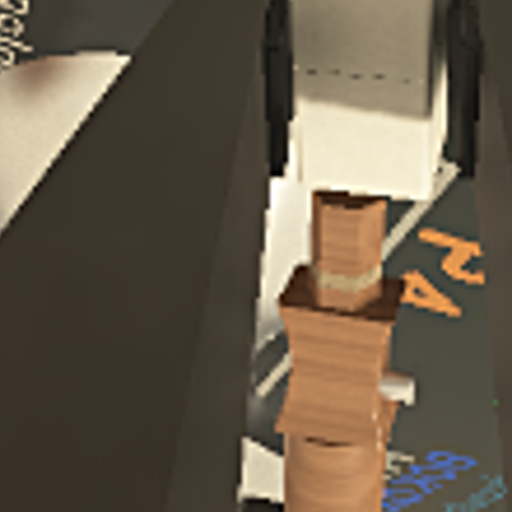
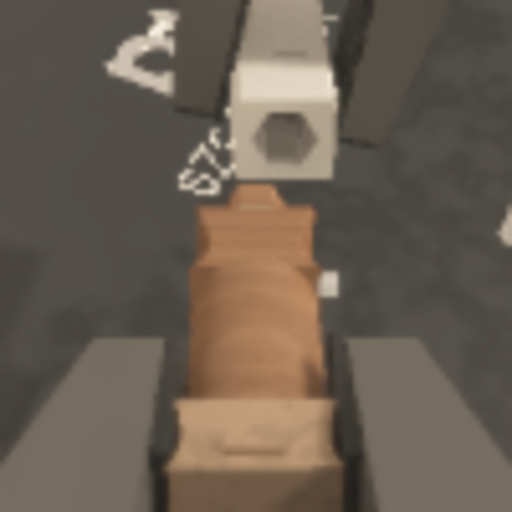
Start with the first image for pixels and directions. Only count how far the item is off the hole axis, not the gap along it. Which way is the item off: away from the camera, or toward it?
away

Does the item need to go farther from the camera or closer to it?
Closer to the camera, by 5.4 mm.

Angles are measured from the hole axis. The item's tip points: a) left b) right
b

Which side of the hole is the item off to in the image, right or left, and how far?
Left, 2.7 mm

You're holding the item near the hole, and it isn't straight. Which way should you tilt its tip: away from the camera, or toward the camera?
toward
